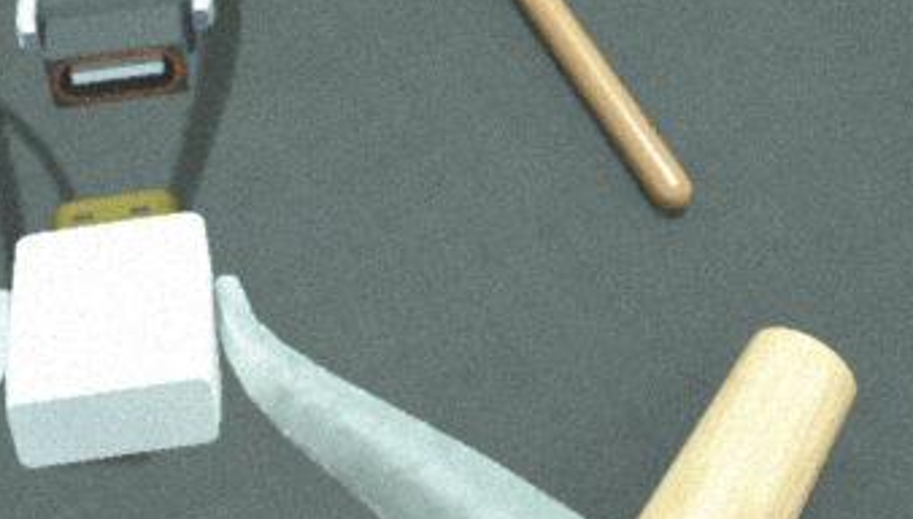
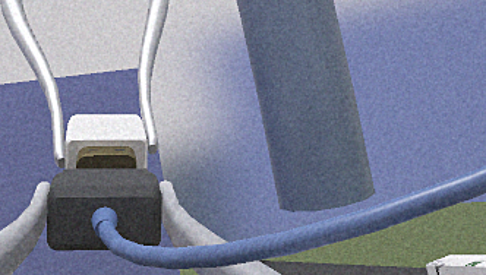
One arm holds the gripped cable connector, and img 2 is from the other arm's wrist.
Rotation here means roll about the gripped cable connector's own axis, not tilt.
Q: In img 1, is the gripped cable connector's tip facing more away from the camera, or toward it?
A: away
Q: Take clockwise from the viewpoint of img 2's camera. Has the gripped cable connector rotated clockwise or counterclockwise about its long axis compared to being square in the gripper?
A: clockwise
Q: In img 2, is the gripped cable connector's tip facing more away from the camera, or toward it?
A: toward
